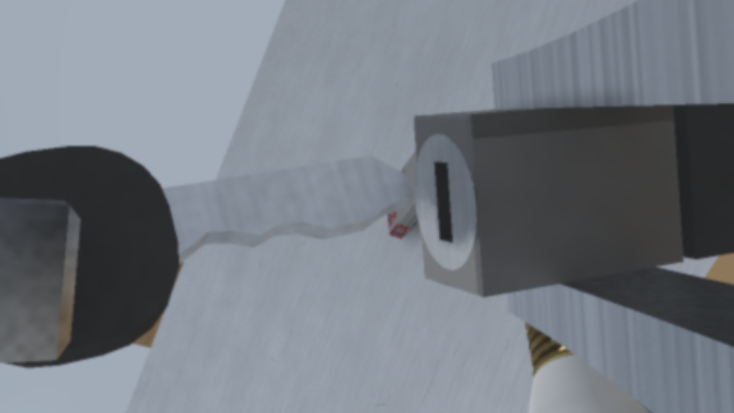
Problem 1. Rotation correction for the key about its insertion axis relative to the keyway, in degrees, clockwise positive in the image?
+30.9
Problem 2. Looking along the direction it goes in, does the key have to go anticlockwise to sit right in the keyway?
No
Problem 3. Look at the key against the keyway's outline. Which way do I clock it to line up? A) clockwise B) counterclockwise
A
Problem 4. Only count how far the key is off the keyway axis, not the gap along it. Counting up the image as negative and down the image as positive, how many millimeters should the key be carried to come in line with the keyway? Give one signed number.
+2 mm
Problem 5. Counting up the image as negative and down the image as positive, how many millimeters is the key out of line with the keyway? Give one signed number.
-2 mm
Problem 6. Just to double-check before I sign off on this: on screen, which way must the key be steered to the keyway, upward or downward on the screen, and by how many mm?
Downward, 2 mm
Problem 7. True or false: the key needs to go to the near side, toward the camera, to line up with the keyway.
True
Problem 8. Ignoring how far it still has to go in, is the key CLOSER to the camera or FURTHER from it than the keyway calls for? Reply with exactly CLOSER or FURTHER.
FURTHER
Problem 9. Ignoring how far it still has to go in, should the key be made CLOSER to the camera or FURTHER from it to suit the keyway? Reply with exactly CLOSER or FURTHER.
CLOSER
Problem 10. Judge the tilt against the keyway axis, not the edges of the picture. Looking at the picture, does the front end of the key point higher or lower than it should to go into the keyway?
higher
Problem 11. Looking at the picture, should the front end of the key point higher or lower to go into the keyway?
lower
